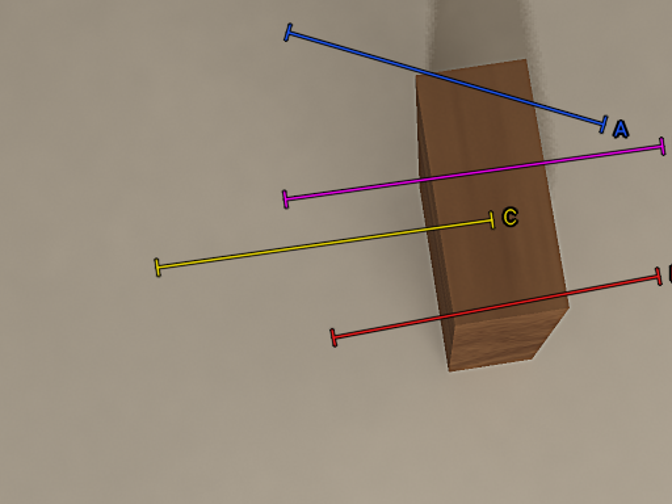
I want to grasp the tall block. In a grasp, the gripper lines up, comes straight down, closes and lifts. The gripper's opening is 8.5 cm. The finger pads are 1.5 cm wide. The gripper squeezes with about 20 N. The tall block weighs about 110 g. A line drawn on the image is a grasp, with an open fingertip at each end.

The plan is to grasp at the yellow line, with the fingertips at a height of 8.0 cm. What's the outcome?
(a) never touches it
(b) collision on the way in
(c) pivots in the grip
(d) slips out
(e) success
b
